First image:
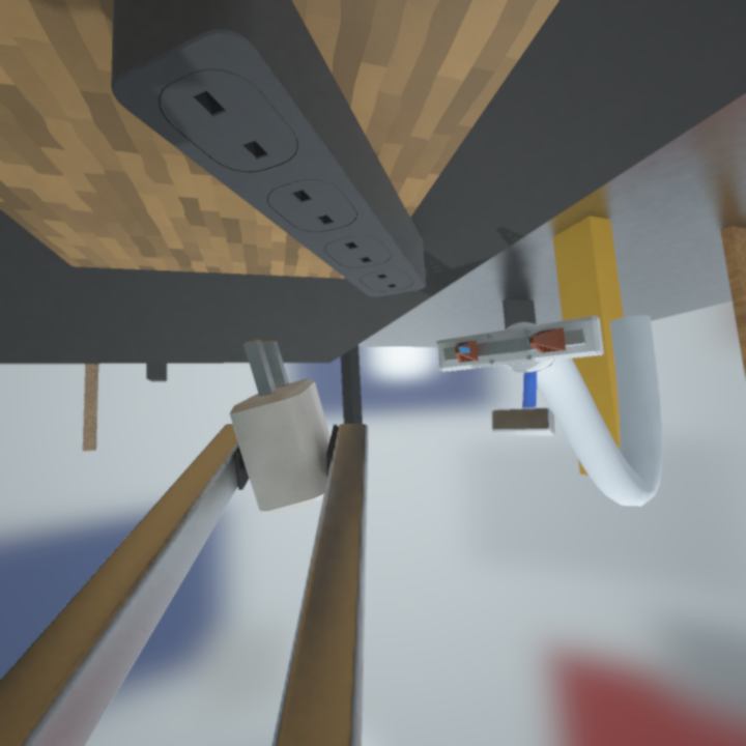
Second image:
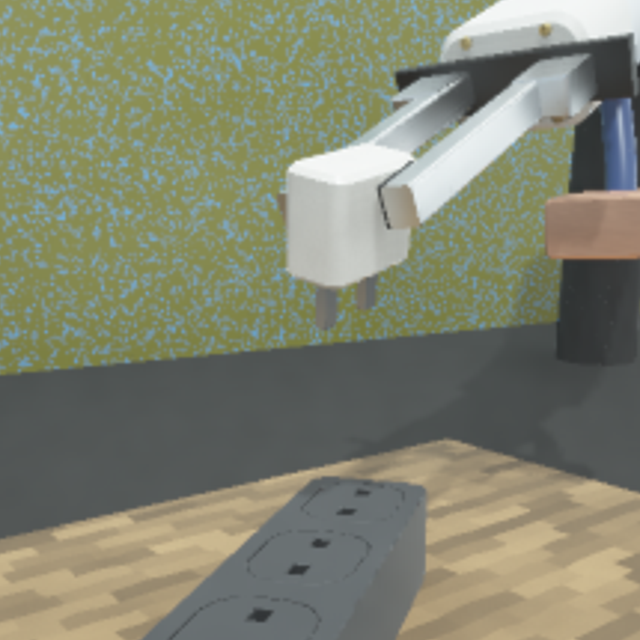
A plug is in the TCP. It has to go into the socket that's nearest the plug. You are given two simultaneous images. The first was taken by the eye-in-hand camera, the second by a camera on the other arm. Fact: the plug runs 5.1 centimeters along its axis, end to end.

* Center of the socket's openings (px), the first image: [234, 129]
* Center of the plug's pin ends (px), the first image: [261, 341]
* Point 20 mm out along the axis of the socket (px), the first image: [235, 186]
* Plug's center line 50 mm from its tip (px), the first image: [302, 479]
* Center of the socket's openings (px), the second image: [354, 501]
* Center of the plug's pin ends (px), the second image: [346, 317]
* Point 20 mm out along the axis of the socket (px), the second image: [355, 449]
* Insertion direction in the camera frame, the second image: [-0.01, 0.96, 0.29]
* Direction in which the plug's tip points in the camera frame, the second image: [-0.07, 0.84, 0.54]
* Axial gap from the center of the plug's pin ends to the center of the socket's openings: 69 mm
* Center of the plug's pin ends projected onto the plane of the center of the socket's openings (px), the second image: [346, 512]
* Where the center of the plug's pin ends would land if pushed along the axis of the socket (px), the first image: [257, 152]
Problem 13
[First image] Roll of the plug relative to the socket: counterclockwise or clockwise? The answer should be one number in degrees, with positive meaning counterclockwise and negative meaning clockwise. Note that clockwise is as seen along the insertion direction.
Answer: -21
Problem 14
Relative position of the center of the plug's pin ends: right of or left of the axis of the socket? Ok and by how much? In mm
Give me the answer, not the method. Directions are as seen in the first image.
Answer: Right, 7 mm
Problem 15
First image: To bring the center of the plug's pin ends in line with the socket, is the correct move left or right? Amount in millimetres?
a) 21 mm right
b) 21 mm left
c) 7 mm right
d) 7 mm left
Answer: d
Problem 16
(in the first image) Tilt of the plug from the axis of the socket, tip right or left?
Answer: Left
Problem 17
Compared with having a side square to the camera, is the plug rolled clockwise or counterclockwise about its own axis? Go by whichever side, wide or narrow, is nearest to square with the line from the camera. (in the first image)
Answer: Counterclockwise
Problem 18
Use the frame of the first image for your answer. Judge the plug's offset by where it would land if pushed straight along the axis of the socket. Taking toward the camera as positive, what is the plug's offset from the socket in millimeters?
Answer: -9 mm
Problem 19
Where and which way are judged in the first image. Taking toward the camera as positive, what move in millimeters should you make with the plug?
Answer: 9 mm
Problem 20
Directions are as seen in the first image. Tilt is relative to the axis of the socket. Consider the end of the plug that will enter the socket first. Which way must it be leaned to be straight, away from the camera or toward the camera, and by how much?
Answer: Away from the camera, 7°
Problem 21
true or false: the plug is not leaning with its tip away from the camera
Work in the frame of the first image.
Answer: true
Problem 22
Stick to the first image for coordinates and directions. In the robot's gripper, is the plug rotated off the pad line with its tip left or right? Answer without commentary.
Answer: Left
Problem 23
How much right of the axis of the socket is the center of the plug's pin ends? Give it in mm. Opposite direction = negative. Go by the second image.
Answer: -3
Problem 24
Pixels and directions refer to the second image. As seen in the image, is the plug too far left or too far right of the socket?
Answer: Too far left
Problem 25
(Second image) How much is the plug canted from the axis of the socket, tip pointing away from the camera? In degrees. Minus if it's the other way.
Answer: 16
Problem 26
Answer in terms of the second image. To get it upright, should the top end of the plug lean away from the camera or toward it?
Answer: away
